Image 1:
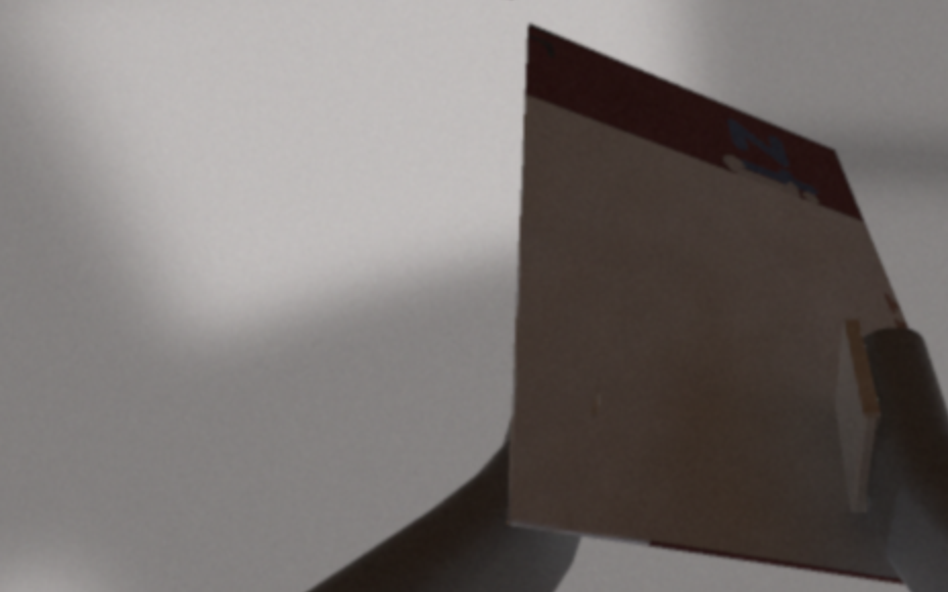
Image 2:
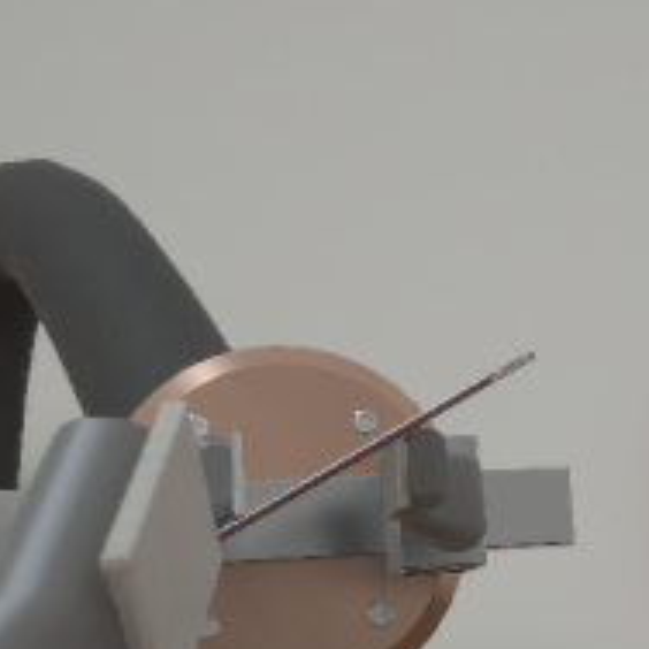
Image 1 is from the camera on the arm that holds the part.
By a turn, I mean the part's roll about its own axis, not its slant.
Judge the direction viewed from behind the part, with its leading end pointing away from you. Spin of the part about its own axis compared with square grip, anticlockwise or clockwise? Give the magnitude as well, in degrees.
28.3° clockwise
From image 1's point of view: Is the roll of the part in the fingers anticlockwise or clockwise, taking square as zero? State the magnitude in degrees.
28.3° clockwise
